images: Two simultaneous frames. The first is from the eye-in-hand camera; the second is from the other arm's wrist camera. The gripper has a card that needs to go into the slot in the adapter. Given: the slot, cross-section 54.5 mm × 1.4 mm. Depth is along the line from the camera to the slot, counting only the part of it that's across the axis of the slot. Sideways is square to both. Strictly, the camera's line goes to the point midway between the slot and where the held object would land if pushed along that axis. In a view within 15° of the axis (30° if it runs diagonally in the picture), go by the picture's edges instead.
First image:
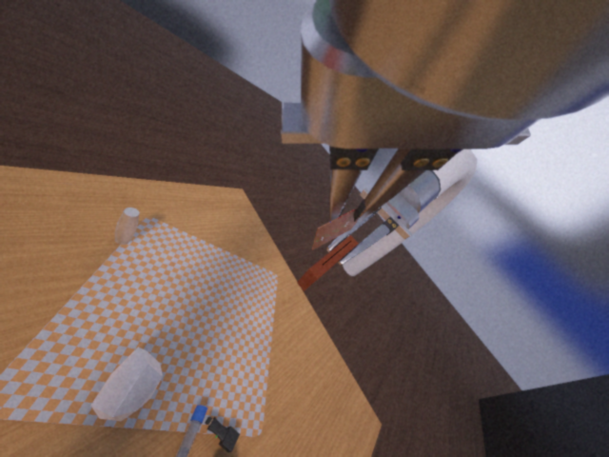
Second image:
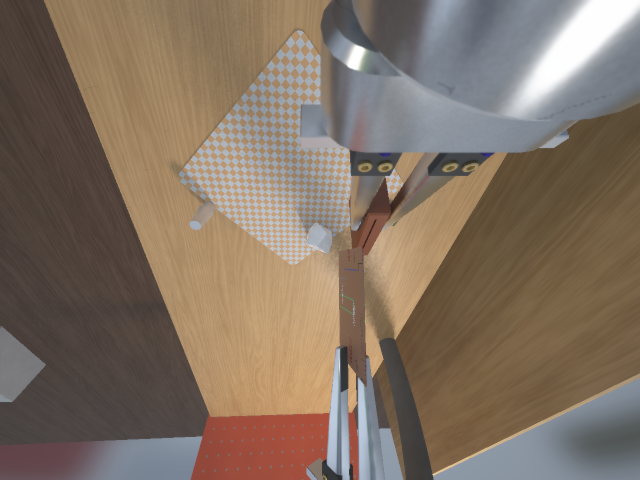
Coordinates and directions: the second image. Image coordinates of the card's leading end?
(348, 249)
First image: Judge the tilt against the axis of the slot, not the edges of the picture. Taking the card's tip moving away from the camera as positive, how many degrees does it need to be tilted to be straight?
-19°
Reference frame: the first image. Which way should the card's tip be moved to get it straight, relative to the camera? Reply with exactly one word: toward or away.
toward
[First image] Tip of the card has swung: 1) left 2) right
2
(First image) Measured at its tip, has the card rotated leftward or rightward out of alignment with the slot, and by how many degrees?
Rightward, 2°
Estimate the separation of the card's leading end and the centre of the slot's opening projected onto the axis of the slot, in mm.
10.1
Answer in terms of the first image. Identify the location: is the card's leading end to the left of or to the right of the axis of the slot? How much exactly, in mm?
15.4 mm left
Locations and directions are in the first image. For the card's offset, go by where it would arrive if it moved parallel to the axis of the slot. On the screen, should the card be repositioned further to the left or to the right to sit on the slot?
It should be repositioned further to the right.
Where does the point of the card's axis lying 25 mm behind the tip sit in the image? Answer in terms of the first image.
(335, 233)
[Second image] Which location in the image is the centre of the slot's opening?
(367, 237)
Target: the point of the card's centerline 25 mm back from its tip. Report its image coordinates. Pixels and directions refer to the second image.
(349, 282)
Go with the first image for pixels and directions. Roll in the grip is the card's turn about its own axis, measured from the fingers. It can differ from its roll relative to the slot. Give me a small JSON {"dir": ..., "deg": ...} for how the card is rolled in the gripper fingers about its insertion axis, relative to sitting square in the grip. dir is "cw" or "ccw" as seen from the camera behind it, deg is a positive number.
{"dir": "ccw", "deg": 28}
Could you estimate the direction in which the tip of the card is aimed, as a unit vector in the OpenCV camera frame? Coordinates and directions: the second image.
[-0.01, -0.99, 0.11]
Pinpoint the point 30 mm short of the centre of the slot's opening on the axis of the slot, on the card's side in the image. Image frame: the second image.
(371, 274)
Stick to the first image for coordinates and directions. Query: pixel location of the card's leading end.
(331, 239)
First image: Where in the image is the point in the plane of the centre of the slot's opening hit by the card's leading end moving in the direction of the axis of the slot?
(328, 242)
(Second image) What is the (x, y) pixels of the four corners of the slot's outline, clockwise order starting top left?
(374, 220), (376, 220), (362, 249), (361, 249)
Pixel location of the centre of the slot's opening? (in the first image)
(337, 252)
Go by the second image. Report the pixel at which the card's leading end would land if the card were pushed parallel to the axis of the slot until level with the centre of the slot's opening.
(348, 237)
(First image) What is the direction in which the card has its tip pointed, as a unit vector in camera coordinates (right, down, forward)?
[-0.02, 0.29, 0.96]
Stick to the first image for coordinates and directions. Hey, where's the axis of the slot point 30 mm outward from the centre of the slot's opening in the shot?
(348, 241)
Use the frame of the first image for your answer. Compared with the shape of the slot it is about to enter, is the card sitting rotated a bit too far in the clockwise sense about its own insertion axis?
Yes
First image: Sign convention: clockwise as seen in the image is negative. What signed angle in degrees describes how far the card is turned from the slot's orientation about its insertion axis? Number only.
-12
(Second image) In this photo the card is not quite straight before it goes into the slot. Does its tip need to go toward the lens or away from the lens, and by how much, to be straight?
Away from the lens, 18°
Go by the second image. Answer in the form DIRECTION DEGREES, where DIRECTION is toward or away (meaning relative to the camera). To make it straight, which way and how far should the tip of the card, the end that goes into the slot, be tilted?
away 18
